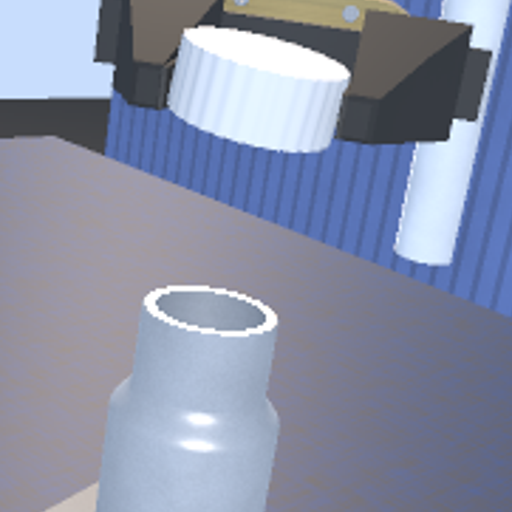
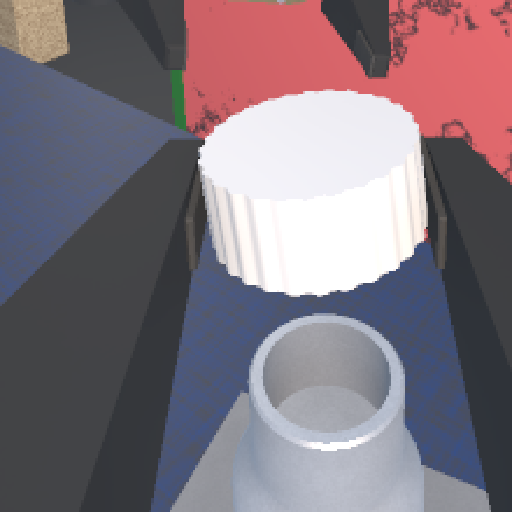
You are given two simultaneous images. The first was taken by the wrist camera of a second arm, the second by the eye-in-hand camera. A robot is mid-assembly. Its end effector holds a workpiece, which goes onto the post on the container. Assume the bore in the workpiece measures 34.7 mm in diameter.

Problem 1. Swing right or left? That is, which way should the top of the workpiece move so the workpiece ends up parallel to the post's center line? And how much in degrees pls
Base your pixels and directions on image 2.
6° right
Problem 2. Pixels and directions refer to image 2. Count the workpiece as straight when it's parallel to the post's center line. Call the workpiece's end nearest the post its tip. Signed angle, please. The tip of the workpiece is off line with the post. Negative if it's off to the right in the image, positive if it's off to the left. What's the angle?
-6°
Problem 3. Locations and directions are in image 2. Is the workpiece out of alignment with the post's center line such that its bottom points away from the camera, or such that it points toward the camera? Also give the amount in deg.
4° toward
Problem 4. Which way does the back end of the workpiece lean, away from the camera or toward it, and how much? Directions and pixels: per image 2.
Away from the camera, 4 degrees.
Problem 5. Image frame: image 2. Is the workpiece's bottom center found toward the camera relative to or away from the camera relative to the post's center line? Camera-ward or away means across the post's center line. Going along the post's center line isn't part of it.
Toward
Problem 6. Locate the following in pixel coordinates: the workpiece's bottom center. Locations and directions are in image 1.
(248, 121)
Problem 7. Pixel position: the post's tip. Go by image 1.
(210, 309)
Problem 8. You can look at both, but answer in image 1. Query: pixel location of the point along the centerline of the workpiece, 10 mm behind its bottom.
(259, 81)
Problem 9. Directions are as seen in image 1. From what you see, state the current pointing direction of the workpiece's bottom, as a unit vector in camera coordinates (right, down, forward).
[-0.22, 0.88, 0.41]
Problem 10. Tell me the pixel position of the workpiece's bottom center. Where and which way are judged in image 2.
(319, 220)
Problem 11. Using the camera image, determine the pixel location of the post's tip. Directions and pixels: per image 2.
(326, 372)
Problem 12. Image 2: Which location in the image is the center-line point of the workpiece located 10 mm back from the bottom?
(312, 171)
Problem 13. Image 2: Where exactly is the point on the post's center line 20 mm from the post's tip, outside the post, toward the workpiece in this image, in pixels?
(325, 296)
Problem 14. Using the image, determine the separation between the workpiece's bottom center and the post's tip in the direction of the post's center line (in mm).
45.4
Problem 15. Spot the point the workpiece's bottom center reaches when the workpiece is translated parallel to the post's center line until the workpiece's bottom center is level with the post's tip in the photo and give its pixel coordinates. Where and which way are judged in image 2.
(322, 409)
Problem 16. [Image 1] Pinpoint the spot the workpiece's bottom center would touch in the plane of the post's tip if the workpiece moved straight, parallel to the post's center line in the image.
(219, 299)
